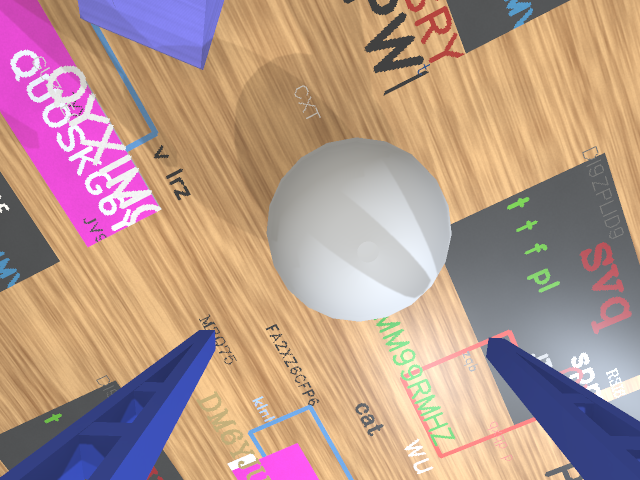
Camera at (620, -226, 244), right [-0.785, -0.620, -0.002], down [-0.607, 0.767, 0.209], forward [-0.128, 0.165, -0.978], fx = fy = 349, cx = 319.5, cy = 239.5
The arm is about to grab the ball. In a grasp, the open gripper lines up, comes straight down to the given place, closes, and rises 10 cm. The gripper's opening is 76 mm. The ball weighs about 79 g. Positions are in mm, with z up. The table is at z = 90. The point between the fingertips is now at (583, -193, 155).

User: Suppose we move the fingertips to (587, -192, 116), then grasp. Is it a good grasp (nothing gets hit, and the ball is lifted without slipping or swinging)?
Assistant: No

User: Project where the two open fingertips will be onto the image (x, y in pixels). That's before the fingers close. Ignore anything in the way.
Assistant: (235, 285) and (431, 290)

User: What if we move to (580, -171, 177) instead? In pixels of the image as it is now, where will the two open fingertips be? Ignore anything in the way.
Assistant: (142, 460) and (474, 468)

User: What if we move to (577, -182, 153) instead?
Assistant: (214, 374) and (472, 381)

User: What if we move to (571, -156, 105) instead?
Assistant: (223, 361) and (396, 365)
